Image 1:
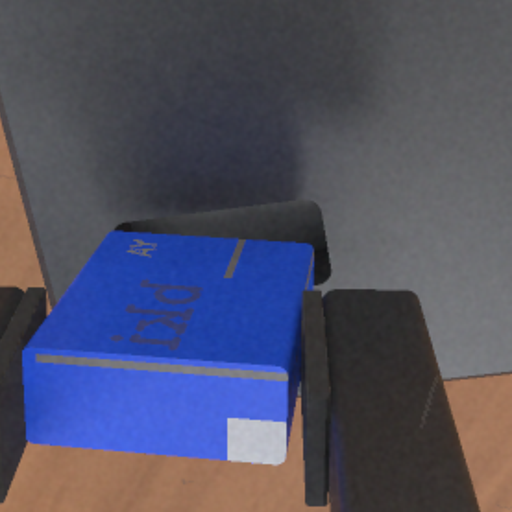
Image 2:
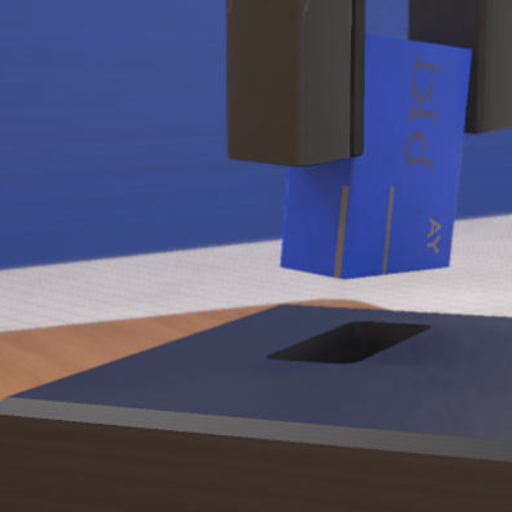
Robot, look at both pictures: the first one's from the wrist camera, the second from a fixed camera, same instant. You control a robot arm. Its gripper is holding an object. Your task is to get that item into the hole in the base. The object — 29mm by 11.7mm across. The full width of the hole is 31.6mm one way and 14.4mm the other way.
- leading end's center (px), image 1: (208, 276)
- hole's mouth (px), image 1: (221, 254)
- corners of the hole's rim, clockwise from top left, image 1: (108, 224), (319, 197), (333, 283), (128, 308)
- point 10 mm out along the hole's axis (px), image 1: (214, 288)
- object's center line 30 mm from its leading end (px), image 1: (160, 389)
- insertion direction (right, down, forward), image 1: [0.05, -0.32, 0.95]
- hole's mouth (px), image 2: (353, 340)
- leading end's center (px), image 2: (368, 267)
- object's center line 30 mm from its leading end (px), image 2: (388, 63)
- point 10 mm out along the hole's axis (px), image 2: (352, 274)
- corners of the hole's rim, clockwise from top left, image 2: (259, 358), (354, 320), (436, 325), (352, 365)
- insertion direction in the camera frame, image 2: [0.01, 0.99, 0.11]
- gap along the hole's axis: 11.2 mm
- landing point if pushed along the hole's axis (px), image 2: (369, 341)
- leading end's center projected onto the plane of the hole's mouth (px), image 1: (217, 238)

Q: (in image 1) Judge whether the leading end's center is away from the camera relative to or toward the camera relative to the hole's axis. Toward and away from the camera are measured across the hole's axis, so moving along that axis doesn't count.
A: toward

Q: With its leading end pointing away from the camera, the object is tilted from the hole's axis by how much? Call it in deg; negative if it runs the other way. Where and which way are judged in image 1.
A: +4

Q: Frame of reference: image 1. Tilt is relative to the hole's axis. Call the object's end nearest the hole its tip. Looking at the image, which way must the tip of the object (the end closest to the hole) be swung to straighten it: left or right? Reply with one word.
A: left

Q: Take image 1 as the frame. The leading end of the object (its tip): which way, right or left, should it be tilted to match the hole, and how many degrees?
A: Left, 5°

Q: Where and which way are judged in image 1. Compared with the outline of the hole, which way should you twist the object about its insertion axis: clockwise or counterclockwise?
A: Twist it counterclockwise.

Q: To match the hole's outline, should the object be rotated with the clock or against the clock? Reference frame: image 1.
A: against

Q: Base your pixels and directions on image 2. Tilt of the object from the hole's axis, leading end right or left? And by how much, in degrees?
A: left, 6°

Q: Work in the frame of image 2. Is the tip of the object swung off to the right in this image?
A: No.
